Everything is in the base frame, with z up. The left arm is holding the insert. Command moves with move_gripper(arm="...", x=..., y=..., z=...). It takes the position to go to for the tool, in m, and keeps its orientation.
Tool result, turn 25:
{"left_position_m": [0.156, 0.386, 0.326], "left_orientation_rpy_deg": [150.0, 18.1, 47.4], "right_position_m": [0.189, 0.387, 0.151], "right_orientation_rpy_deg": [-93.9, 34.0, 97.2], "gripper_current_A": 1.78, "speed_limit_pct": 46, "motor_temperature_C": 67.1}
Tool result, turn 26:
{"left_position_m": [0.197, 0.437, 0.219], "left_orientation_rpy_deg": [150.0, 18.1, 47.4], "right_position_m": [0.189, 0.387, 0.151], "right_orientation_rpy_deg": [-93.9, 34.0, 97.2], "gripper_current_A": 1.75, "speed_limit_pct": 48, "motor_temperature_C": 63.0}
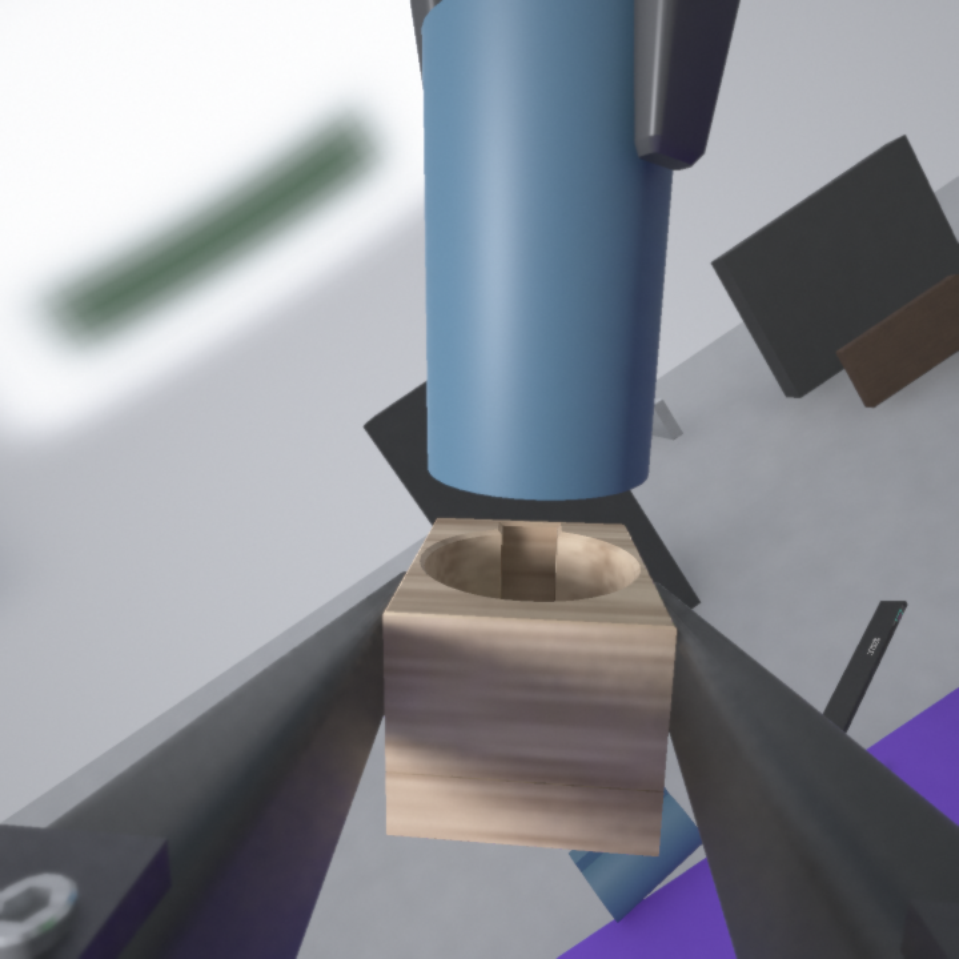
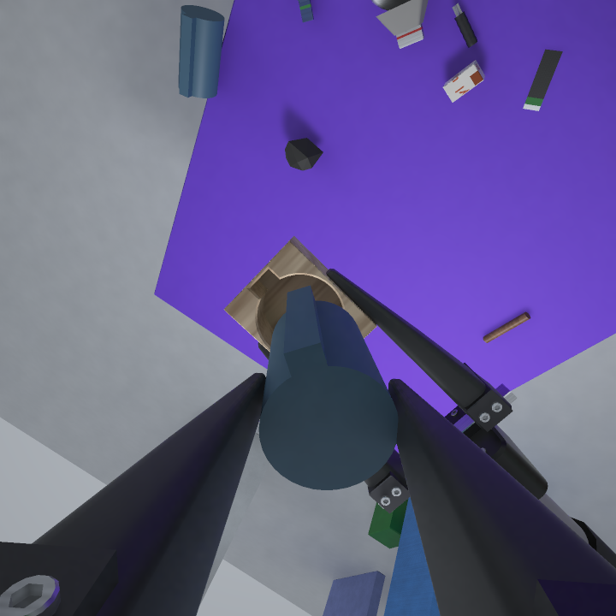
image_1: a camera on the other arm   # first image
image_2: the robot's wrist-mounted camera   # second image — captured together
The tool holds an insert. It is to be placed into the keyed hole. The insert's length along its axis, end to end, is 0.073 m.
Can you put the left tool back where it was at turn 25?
move_gripper(arm="left", x=0.156, y=0.386, z=0.326)

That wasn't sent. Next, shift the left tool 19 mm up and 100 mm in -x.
move_gripper(arm="left", x=0.097, y=0.437, z=0.238)

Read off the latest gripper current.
1.75 A
